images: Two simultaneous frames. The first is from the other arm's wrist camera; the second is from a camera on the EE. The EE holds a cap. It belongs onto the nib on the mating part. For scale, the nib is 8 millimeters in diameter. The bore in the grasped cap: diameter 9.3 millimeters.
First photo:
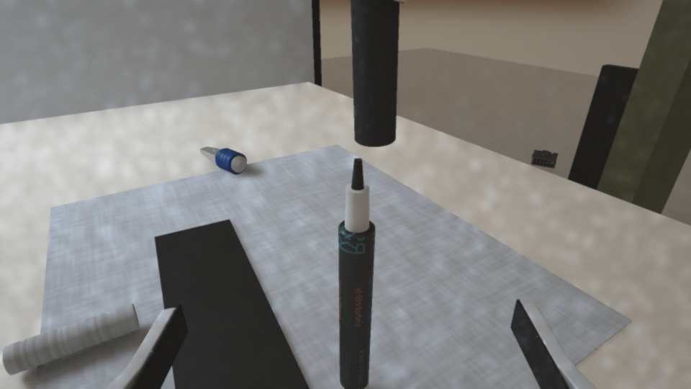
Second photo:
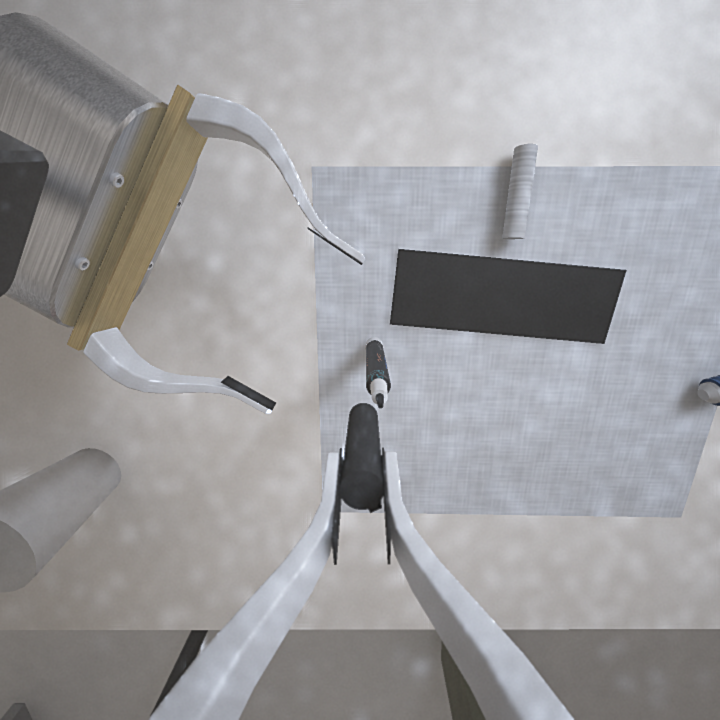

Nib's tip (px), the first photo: (358, 159)
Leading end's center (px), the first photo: (375, 139)
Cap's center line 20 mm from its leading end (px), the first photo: (375, 64)
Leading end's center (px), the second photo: (363, 416)
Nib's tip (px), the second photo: (380, 405)
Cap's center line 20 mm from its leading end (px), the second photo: (362, 439)
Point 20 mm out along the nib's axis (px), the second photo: (383, 428)
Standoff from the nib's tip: 8 mm
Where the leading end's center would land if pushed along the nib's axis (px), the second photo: (363, 407)
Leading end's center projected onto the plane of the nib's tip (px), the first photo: (373, 167)

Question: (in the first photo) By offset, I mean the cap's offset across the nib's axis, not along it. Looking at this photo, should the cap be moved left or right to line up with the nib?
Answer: It should be moved left.

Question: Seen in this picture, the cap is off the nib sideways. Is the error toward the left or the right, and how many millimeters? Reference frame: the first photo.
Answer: Toward the right, 5 mm

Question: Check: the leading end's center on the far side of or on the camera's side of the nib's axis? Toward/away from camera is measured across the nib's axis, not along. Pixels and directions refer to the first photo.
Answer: Camera's side

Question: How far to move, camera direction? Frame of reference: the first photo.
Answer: 5 mm away from the camera.

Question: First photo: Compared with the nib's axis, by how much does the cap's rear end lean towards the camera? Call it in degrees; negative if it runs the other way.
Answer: 2

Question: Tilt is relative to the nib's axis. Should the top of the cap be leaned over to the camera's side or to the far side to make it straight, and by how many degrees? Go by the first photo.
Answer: To the far side, 2 degrees.

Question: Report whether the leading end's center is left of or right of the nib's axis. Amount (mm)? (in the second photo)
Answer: 7 mm left

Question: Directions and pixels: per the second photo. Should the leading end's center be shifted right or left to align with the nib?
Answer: Right
